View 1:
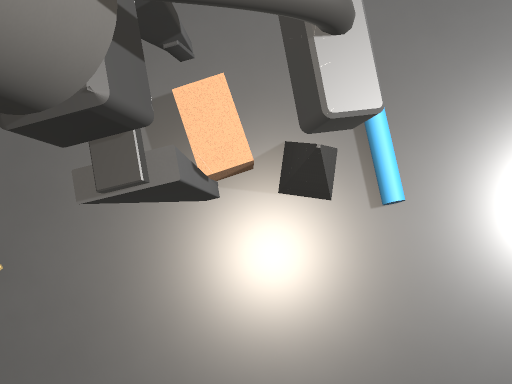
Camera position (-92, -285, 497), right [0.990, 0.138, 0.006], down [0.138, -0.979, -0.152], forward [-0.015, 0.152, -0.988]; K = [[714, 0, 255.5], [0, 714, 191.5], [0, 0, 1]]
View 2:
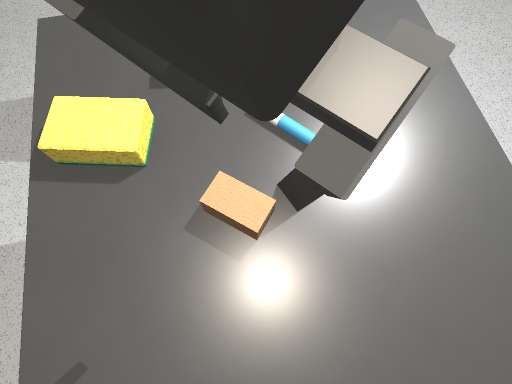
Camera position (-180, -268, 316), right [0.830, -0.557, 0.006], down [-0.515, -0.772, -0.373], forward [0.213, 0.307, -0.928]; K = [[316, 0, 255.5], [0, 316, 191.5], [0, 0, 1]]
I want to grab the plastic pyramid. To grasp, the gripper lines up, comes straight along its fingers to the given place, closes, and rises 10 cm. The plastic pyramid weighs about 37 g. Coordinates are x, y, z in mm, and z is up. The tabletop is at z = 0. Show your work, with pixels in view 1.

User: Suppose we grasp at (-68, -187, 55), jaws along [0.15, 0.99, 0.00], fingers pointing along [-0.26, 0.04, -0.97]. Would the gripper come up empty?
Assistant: Open fingertips: (298, 196) and (323, 107)
Their height above the table: 55 mm
Way in: clear.
The fingers overlap it by 26 mm from their tips.
Width at the pads: 14 mm
Once gripped, the pads press on it about 15° from head-on.
Weight: about 37 g
Center of mass: (310, 164)
The pads can hold that.
Answer: No
